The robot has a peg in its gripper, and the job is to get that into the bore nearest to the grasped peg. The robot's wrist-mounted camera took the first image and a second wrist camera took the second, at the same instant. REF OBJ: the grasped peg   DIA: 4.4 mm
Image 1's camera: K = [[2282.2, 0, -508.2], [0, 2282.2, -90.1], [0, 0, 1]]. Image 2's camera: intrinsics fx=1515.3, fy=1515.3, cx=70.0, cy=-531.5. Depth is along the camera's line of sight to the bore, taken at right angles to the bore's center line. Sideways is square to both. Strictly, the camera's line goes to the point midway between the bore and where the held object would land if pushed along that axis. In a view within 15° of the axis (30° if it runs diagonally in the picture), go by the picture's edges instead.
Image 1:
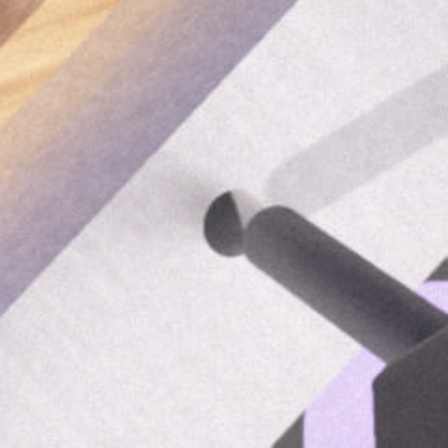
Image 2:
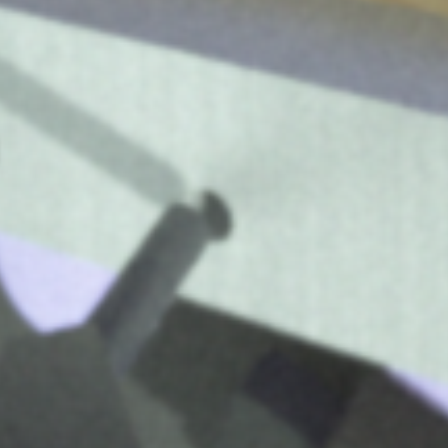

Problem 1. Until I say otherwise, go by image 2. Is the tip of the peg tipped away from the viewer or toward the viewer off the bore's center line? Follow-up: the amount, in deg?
5° away

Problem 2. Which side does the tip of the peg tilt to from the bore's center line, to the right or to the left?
left

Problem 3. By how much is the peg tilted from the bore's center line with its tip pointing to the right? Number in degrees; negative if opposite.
-4

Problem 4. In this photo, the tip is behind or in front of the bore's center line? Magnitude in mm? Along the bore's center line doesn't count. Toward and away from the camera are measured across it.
0.1 mm in front

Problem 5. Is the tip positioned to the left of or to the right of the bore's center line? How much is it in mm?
0.7 mm left

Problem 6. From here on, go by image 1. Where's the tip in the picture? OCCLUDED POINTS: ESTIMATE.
(270, 236)

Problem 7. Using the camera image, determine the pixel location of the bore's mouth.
(234, 223)

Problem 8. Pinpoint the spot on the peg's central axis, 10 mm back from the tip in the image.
(355, 295)

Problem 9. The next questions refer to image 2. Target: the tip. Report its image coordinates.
(186, 227)

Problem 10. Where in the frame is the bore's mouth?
(208, 215)

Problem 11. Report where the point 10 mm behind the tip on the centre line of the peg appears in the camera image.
(138, 296)

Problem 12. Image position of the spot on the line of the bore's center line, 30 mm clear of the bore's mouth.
(6, 442)

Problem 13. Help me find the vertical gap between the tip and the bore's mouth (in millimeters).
3.1

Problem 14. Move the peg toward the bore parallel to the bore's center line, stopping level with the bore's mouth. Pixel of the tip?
(203, 208)

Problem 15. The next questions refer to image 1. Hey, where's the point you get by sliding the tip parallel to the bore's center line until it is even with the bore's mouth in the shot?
(243, 223)
